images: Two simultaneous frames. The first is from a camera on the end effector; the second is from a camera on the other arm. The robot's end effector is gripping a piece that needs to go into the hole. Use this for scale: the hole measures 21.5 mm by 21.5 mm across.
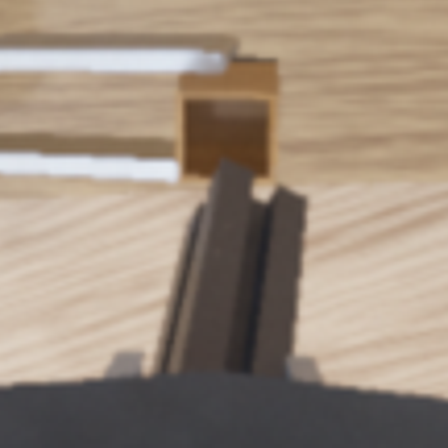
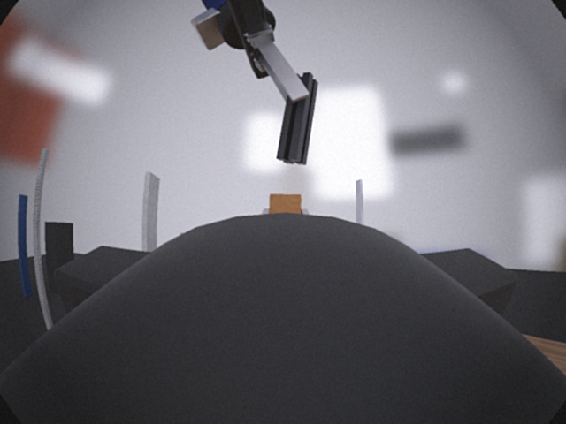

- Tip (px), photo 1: (246, 210)
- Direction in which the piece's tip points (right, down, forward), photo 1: [0.12, -0.71, 0.70]
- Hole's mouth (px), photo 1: (227, 138)
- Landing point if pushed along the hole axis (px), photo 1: (244, 149)
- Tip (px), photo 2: (291, 161)
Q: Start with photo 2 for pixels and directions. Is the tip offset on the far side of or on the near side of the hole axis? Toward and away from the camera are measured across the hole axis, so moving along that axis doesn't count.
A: Far side
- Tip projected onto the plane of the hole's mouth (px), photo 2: (290, 196)
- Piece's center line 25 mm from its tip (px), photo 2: (295, 135)
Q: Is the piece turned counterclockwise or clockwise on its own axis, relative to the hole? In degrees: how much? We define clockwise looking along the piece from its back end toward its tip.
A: 24° clockwise
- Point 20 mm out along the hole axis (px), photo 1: (227, 175)
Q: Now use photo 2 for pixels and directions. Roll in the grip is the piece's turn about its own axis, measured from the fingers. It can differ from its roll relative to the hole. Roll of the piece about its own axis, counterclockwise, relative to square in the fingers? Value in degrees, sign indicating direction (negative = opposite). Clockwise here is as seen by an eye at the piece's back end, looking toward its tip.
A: -24
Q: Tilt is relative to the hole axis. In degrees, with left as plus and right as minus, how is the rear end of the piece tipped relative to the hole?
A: -8°
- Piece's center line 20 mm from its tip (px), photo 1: (236, 269)
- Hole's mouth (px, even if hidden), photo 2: (286, 196)
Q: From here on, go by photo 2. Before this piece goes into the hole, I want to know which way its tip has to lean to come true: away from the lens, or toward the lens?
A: Toward the lens
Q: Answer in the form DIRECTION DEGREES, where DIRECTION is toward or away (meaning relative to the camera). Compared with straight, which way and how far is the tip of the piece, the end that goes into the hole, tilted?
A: away 7
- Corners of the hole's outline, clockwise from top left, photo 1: (183, 96), (274, 99), (270, 179), (183, 176)
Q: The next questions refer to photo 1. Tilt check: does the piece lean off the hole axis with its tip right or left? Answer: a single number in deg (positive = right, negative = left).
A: 6
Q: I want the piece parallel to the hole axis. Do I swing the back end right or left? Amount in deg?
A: 6° right
